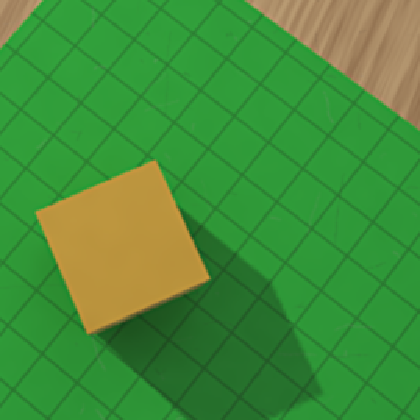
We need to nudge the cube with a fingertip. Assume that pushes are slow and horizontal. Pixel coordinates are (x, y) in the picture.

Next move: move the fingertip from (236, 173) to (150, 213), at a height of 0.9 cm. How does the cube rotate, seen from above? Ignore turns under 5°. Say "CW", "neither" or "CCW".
CCW
